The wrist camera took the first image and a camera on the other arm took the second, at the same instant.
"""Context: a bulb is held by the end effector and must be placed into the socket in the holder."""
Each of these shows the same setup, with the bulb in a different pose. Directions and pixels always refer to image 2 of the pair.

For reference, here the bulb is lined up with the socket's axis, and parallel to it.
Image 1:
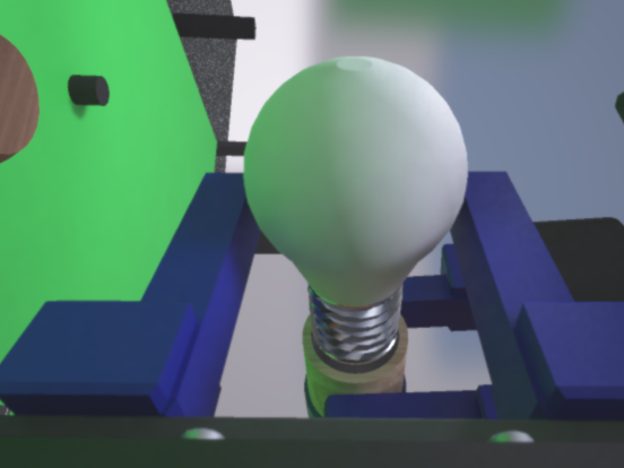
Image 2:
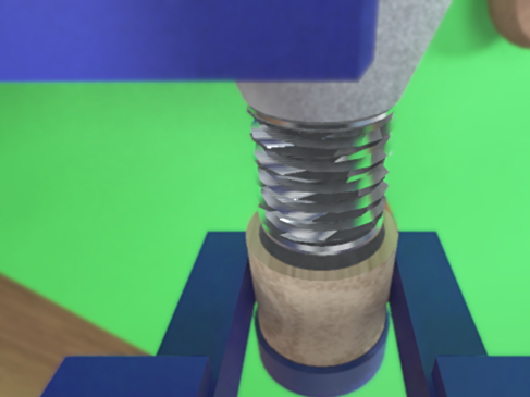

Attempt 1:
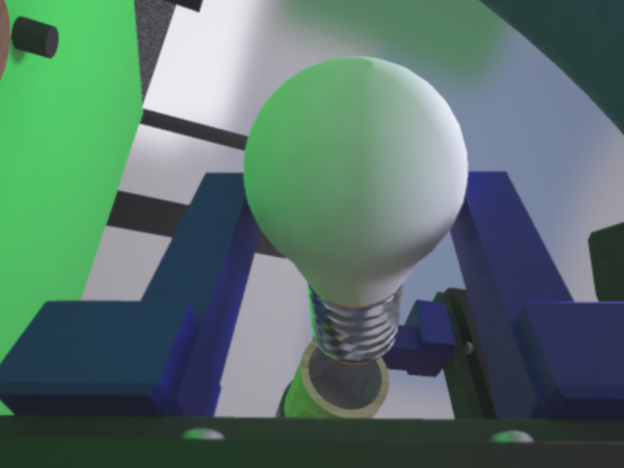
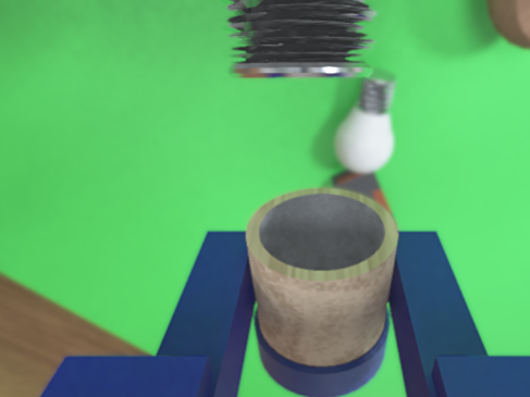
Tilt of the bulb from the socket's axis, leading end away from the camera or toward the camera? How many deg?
toward, 17.5°
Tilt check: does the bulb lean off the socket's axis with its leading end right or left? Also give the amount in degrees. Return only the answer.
0.0°
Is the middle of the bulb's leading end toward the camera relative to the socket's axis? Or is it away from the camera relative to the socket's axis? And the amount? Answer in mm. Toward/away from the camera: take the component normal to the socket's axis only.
away, 5.8 mm
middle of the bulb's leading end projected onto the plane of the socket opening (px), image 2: (305, 212)

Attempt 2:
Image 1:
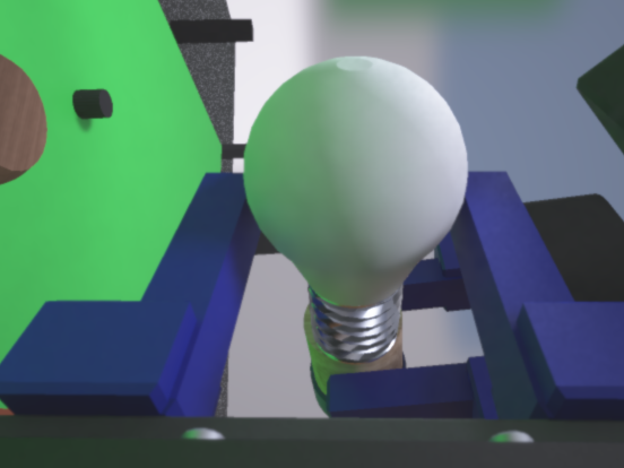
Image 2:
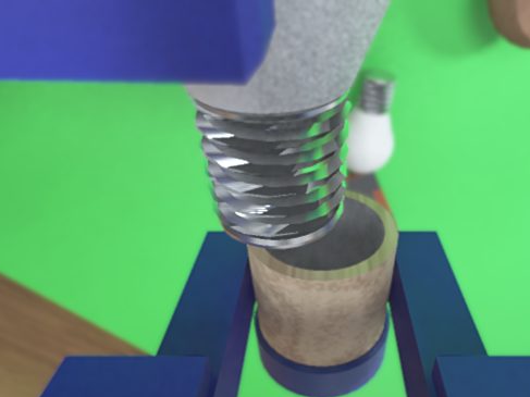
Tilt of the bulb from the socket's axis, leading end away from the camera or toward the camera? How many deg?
away, 3.6°
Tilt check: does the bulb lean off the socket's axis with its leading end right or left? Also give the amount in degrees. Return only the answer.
left, 0.4°
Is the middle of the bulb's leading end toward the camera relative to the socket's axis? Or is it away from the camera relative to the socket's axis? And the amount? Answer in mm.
toward, 0.5 mm
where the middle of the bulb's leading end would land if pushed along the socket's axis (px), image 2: (282, 230)

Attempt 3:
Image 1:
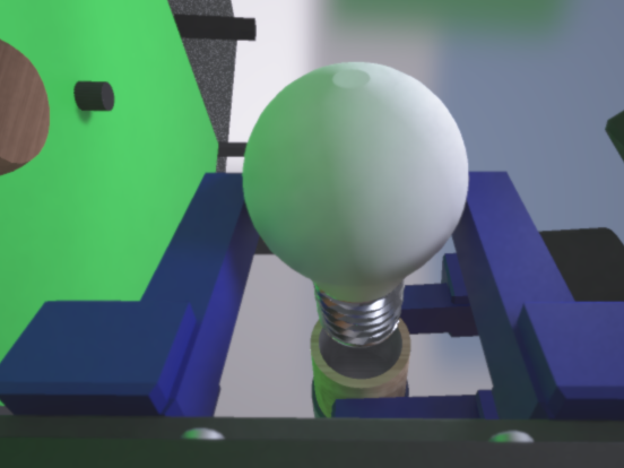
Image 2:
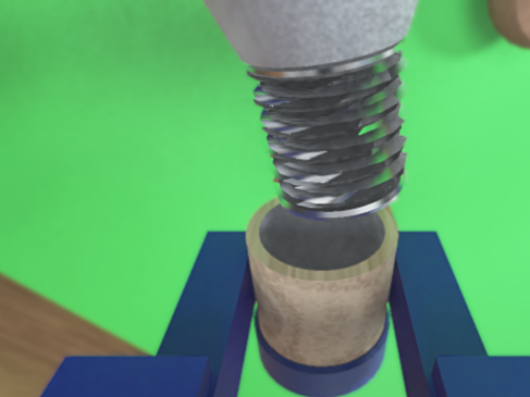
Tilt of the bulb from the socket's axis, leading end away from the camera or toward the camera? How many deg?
toward, 1.2°
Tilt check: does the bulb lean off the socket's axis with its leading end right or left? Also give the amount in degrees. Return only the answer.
right, 8.1°
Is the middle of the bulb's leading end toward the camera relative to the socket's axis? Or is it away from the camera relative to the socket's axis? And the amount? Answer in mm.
away, 0.4 mm
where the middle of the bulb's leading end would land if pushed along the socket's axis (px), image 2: (339, 227)
